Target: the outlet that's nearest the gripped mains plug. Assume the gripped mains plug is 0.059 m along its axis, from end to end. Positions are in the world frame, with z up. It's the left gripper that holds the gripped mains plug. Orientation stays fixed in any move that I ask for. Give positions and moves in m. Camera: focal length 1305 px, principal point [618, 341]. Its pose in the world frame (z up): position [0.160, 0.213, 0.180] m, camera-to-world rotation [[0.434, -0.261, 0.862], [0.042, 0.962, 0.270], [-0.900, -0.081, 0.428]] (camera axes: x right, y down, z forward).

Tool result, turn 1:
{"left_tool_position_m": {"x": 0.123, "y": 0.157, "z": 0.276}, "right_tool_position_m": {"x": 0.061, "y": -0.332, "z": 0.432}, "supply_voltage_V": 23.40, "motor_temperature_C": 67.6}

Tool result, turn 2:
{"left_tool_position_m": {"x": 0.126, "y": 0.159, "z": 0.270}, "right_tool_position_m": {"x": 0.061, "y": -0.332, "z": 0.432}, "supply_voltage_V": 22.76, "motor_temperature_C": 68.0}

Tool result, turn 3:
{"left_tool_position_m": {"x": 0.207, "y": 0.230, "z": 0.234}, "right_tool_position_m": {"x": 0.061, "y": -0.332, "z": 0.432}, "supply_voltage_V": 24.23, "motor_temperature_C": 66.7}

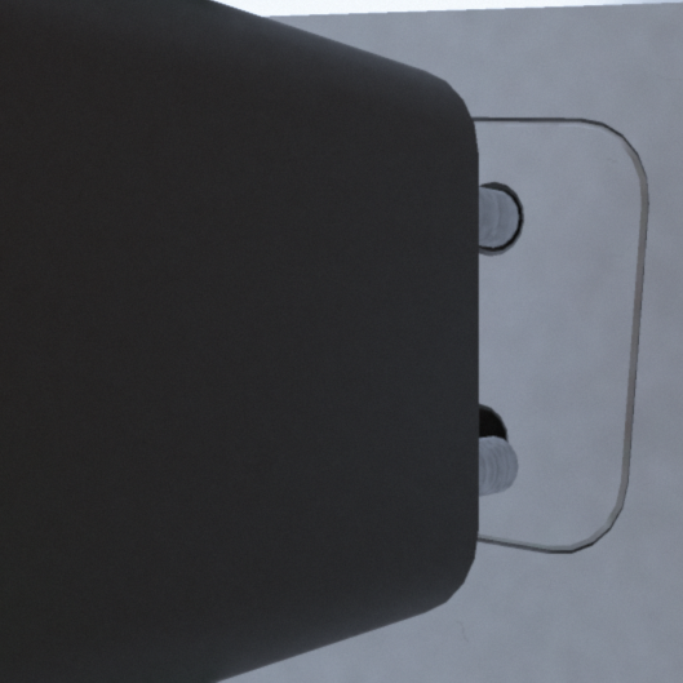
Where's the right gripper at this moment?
{"x": 0.061, "y": -0.332, "z": 0.432}
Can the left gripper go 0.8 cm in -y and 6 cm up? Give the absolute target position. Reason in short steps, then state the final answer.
Now at {"x": 0.207, "y": 0.230, "z": 0.234}
Move by {"x": 0.000, "y": -0.008, "z": 0.060}
x: 0.207 + 0.000 = 0.207
y: 0.230 - 0.008 = 0.222
z: 0.234 + 0.060 = 0.294
Answer: {"x": 0.207, "y": 0.222, "z": 0.294}
